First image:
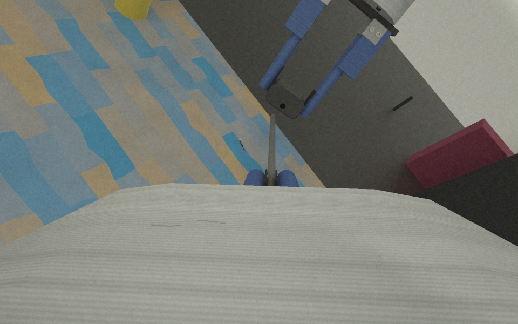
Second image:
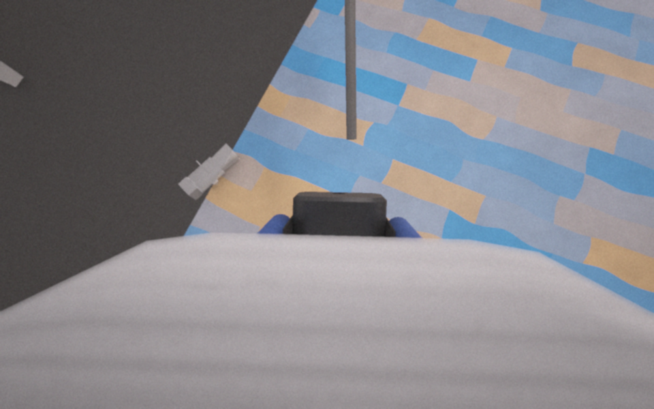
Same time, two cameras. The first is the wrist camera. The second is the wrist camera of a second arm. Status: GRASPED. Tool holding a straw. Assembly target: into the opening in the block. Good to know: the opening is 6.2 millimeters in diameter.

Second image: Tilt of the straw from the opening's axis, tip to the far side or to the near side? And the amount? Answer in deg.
1.2 deg to the far side
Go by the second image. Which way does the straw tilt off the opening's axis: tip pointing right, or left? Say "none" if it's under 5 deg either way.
none
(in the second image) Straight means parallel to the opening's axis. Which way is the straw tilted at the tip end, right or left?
Right
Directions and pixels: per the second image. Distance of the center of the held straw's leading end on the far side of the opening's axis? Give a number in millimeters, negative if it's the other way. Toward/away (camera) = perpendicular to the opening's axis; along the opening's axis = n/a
7.9
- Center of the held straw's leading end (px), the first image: (272, 116)
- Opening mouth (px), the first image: (282, 106)
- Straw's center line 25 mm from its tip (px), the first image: (272, 124)
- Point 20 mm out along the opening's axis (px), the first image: (282, 111)
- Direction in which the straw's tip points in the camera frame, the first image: [0.05, -0.45, 0.89]
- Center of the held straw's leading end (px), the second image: (351, 139)
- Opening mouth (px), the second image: (338, 193)
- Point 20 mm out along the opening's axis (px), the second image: (339, 149)
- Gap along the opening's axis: 25.1 mm
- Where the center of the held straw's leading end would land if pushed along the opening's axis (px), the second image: (350, 191)
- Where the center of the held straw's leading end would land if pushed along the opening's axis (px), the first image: (274, 109)
